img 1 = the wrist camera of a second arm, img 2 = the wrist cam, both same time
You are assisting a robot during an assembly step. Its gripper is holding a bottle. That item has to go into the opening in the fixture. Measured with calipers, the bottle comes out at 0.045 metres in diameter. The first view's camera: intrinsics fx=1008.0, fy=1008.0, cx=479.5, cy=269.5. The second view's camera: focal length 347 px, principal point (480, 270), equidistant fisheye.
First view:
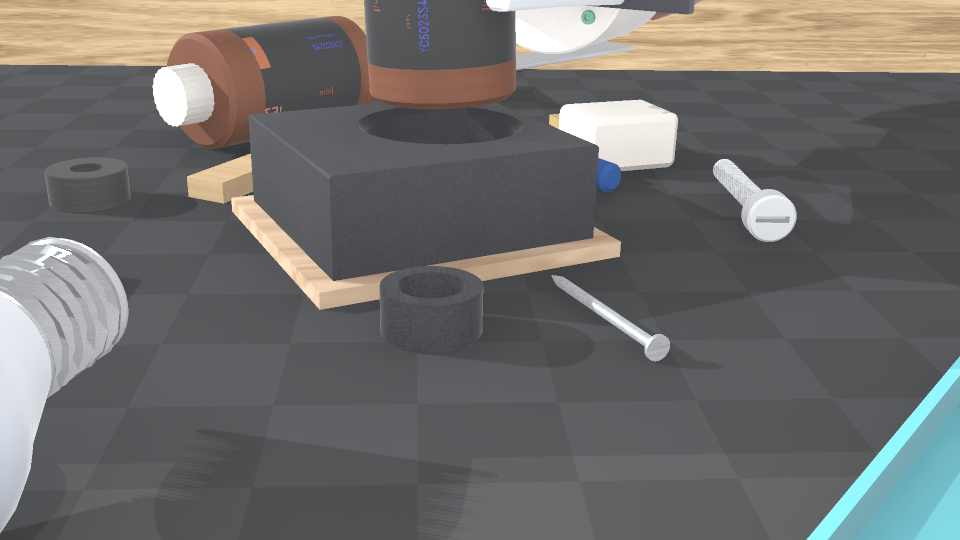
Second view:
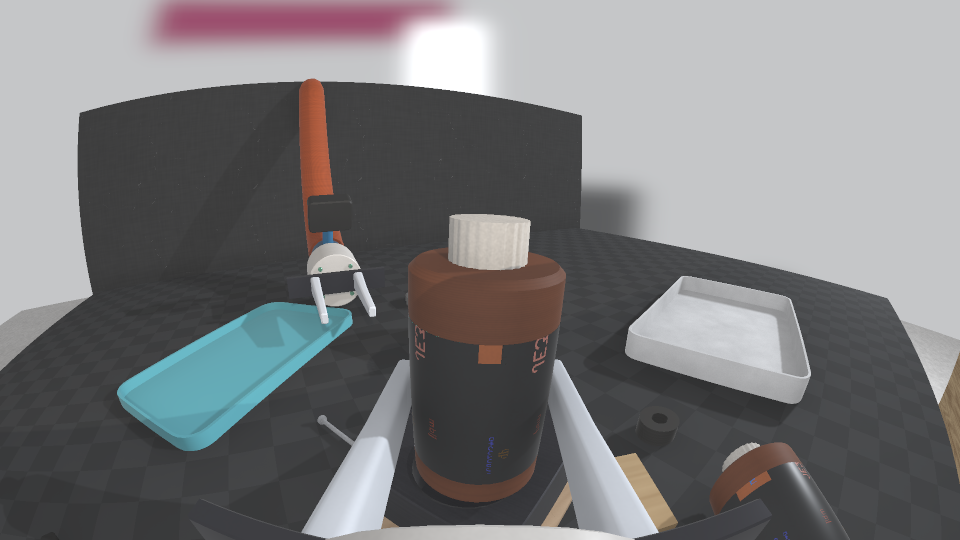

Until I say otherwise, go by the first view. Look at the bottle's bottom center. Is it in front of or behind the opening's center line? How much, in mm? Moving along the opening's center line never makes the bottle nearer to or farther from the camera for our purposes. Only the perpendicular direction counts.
behind, 6.9 mm
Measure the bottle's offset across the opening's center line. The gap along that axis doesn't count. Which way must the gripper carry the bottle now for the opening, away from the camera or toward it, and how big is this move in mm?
Toward the camera, 6.9 mm.
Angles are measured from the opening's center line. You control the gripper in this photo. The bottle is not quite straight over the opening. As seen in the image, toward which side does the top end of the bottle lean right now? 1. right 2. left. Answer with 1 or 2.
2
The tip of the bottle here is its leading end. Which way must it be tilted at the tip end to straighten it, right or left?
left
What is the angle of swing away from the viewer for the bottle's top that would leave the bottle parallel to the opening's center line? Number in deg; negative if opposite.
-1
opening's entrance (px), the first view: (440, 123)
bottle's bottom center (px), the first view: (443, 96)
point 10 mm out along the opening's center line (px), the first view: (440, 90)
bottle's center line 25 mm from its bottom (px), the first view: (440, 12)
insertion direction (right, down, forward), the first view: [-0.02, 0.93, 0.37]
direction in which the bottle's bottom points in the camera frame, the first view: [0.02, 0.94, 0.35]
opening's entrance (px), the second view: (468, 460)
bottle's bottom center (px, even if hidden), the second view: (475, 460)
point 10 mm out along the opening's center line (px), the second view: (467, 443)
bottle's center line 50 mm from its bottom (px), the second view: (482, 346)
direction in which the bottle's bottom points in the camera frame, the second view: [-0.05, 0.97, 0.25]
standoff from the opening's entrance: 7.0 mm
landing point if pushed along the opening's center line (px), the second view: (475, 472)
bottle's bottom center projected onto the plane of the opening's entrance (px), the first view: (443, 118)
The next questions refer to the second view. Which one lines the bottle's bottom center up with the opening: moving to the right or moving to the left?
left
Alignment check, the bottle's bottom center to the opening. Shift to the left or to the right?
left
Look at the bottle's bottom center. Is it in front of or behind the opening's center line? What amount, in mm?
in front, 6.4 mm
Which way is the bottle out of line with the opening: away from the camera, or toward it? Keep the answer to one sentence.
It is out of line toward the camera.
